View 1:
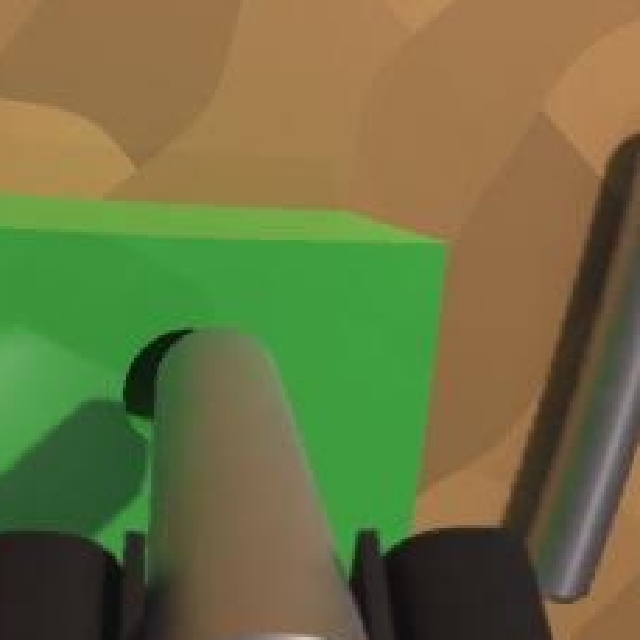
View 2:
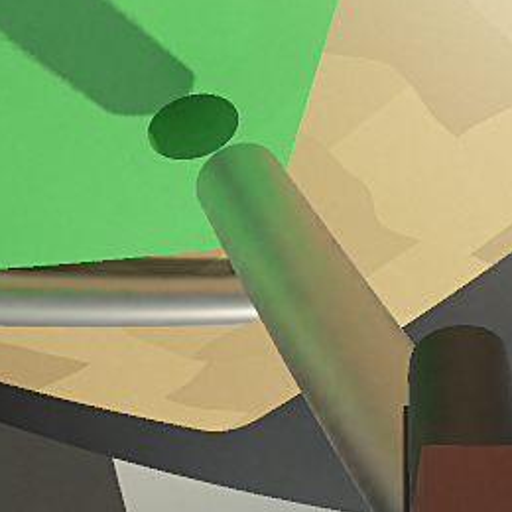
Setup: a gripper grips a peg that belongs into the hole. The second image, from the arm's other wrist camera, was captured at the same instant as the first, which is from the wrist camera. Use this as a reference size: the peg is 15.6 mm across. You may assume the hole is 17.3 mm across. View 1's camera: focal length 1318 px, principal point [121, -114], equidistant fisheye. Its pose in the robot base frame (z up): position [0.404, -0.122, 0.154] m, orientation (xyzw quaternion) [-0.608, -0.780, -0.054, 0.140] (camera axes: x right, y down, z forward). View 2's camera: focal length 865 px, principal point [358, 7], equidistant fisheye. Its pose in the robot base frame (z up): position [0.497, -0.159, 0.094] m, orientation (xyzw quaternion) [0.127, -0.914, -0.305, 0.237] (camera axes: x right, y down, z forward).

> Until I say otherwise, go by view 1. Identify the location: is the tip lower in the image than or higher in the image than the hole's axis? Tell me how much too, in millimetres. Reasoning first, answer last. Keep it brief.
Tip at [216, 382], hole at [184, 388]
Gap along the axis ≈ 12.8 mm
Pushed straight in, it lands at [183, 357]
Its miss has a component of 31.4 px up in the image
Scale that way ≈ 6.93 px/mm
Offset = 31.4 / 6.93 = 4.5 mm
Answer: 4.5 mm higher

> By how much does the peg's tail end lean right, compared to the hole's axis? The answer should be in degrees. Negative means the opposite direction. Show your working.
Tip at [216, 382]
50 mm back along its center line: [235, 519]
If it were straight, that would be at [405, 517]
The difference has a component of 160.1 px left
At about 10.06 px/mm, that's 160.1 / 10.06 = 15.9 mm
Its tail end leans asin(15.9 / 50) = 19° that way, so its tip points right
Answer: -19
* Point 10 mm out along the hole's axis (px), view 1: [209, 409]
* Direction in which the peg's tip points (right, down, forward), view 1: [0.04, 0.12, 0.99]
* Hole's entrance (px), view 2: [193, 128]
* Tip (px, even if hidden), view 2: [235, 176]
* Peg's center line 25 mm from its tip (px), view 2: [285, 258]
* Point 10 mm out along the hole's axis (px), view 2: [206, 168]
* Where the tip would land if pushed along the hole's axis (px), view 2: [217, 124]

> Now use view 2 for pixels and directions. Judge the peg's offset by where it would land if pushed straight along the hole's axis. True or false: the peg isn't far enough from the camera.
False
